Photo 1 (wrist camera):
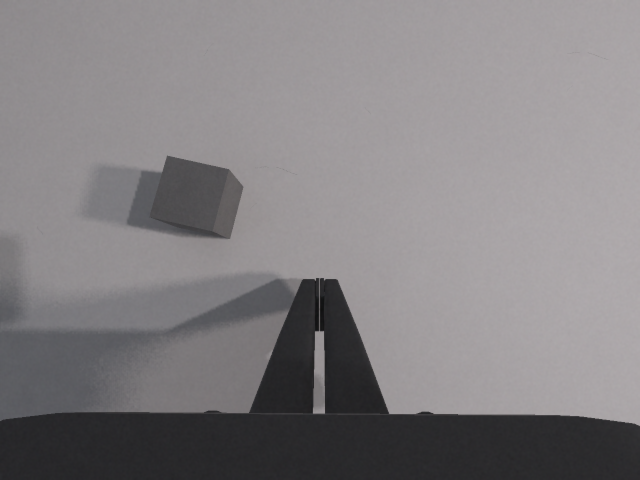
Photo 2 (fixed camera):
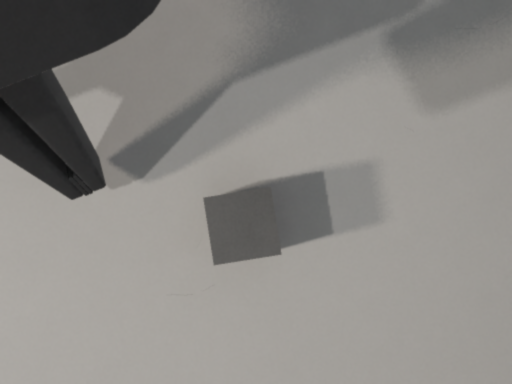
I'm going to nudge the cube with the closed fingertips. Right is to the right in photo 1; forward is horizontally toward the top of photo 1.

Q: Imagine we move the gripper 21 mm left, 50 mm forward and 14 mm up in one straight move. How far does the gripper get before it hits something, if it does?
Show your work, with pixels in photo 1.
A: Path of the gripper's tip: (319, 294) to (265, 164)
Height above the table: 11 mm to 25 mm
Nothing is in the way.
Answer: All the way

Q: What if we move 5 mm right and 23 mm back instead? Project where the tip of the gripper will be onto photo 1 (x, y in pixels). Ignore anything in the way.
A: (332, 353)

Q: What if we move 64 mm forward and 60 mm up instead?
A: (319, 53)
